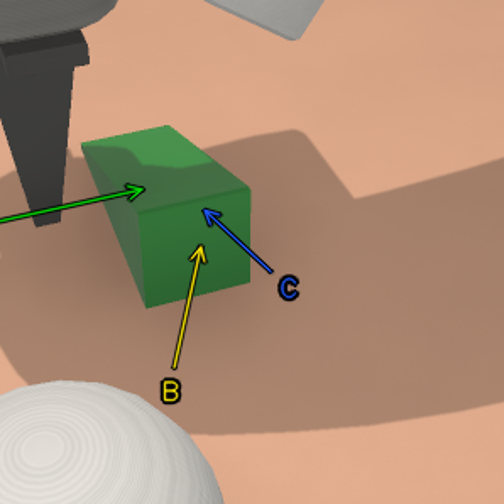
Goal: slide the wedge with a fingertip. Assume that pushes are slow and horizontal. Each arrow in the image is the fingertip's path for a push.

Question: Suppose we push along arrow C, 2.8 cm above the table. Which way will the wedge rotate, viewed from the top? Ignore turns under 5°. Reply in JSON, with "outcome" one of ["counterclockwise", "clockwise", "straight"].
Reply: {"outcome": "straight"}
